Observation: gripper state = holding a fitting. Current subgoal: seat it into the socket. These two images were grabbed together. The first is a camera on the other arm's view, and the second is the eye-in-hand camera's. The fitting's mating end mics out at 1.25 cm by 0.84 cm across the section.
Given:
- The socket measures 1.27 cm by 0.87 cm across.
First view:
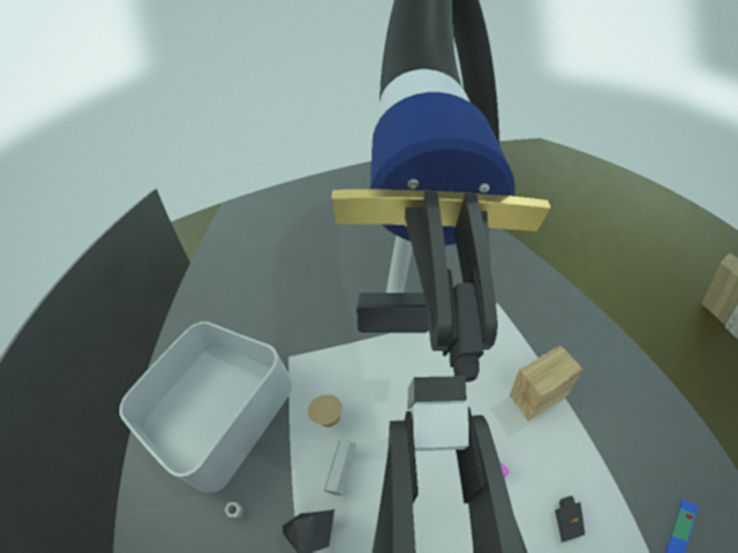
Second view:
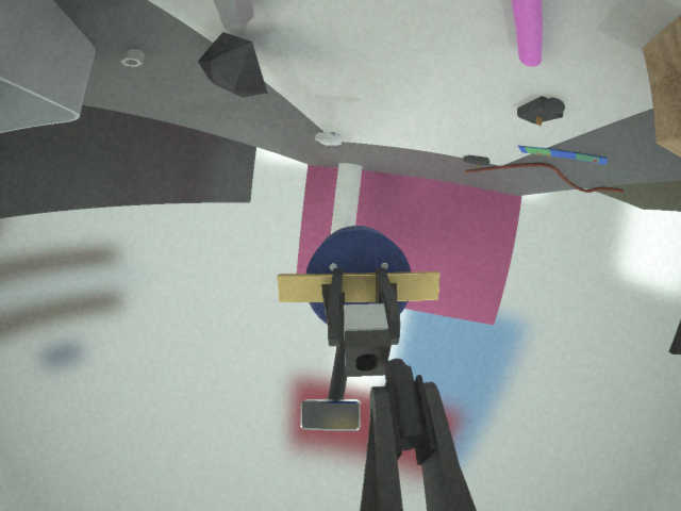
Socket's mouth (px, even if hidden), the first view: (434, 382)
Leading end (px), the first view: (466, 379)
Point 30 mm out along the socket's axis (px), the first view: (430, 307)
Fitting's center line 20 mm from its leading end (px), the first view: (463, 327)
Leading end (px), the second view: (394, 365)
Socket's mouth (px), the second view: (366, 362)
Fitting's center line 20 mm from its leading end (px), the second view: (402, 408)
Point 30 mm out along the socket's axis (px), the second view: (372, 433)
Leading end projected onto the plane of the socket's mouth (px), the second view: (394, 364)
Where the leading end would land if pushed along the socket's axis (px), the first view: (466, 380)

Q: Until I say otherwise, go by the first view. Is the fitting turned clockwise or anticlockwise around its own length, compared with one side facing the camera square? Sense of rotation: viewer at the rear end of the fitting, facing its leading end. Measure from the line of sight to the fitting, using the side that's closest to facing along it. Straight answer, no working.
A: Anticlockwise

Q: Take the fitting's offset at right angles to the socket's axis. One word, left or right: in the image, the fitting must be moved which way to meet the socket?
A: left

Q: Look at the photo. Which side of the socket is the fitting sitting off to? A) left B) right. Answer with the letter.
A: B

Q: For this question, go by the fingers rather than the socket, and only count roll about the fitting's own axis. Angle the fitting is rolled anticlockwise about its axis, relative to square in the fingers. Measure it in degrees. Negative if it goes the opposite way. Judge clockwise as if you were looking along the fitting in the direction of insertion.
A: 0
